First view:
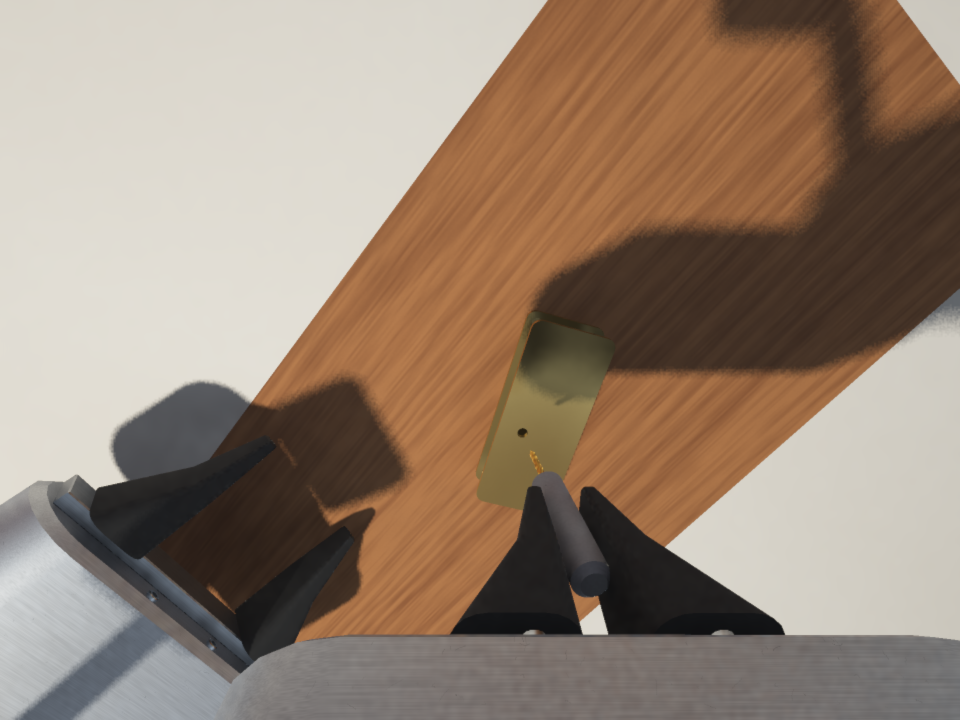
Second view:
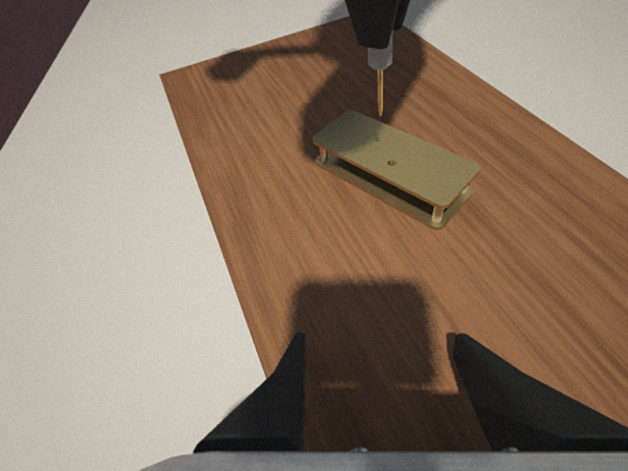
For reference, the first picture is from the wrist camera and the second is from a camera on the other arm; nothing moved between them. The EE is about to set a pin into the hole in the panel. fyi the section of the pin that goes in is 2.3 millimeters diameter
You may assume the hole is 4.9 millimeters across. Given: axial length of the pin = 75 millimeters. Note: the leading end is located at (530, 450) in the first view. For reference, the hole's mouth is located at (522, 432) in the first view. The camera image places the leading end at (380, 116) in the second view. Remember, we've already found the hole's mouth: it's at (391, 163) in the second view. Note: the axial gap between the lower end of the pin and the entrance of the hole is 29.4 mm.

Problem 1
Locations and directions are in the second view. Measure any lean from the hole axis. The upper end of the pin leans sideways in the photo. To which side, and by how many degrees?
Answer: Left, 2.2°
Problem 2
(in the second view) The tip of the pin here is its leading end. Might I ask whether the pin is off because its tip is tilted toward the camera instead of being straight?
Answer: Yes
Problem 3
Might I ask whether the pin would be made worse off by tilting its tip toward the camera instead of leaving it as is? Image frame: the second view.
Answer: Yes
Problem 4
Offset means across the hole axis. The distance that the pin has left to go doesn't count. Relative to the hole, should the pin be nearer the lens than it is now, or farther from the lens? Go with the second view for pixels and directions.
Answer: Nearer
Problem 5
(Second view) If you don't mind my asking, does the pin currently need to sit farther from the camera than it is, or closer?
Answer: closer
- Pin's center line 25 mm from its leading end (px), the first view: (545, 482)
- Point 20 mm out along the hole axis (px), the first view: (527, 455)
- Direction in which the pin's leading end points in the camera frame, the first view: [-0.11, -0.26, 0.96]
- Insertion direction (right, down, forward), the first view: [-0.03, -0.33, 0.94]
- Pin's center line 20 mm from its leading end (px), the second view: (380, 78)
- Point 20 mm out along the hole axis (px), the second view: (393, 134)
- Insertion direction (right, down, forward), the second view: [0.10, 0.62, 0.78]
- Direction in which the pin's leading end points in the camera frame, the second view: [0.12, 0.69, 0.71]
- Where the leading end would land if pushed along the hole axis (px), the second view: (378, 160)
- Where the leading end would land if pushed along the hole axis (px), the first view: (522, 418)
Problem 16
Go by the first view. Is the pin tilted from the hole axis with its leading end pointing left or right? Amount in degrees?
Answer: 5.5° left
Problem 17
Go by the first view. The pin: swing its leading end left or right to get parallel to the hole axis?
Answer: Right
